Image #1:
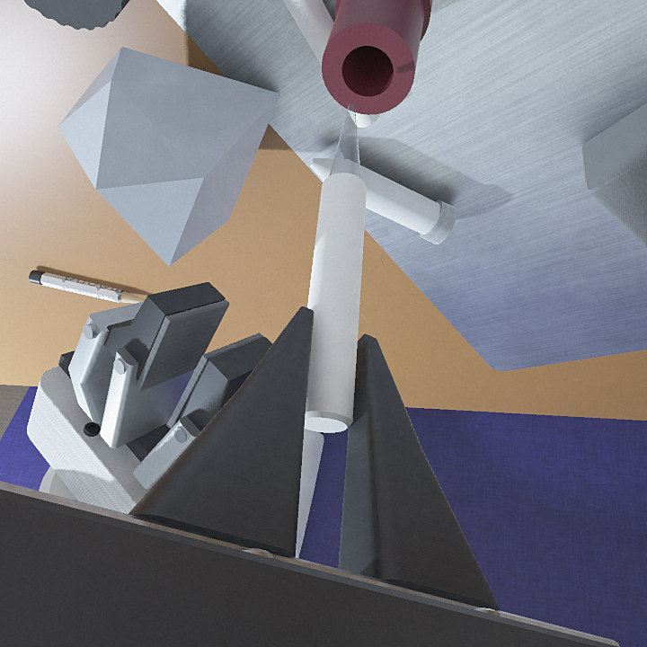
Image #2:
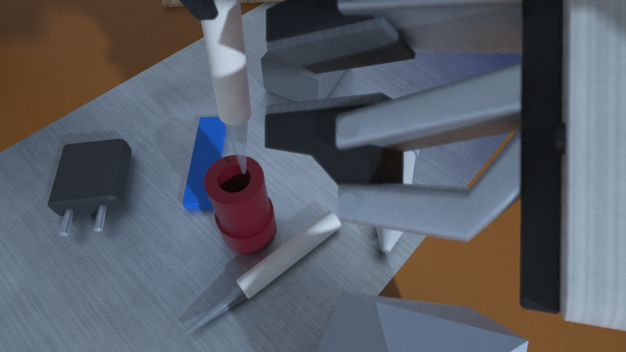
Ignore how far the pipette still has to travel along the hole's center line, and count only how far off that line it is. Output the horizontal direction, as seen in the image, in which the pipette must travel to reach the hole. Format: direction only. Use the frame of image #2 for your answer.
left

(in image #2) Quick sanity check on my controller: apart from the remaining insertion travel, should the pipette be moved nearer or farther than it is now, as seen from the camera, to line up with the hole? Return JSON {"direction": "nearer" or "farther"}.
{"direction": "farther"}

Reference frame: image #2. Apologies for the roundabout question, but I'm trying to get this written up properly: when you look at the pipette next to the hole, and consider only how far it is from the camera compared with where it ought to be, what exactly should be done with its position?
Move it farther from the camera

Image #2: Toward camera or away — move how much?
4.2 mm away from the camera.

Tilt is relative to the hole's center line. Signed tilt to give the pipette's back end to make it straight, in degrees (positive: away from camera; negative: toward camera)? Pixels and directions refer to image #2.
-5°

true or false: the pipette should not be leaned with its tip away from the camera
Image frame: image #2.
false

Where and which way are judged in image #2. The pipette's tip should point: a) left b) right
b

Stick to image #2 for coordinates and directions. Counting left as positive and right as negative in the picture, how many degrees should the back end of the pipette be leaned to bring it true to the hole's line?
4°
